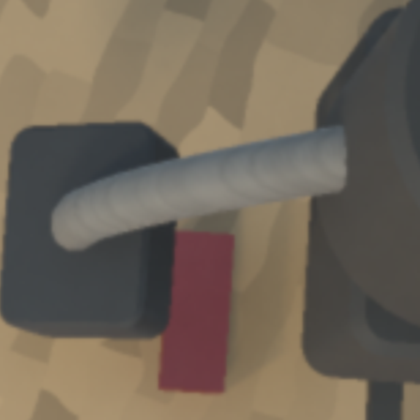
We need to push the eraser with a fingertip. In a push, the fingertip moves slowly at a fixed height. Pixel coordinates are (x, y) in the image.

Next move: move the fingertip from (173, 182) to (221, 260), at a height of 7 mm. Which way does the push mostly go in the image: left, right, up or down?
down

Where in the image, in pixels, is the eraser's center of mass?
(195, 312)

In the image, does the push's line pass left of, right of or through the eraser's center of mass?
Right of it

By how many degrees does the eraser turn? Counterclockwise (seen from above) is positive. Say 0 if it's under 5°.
-11
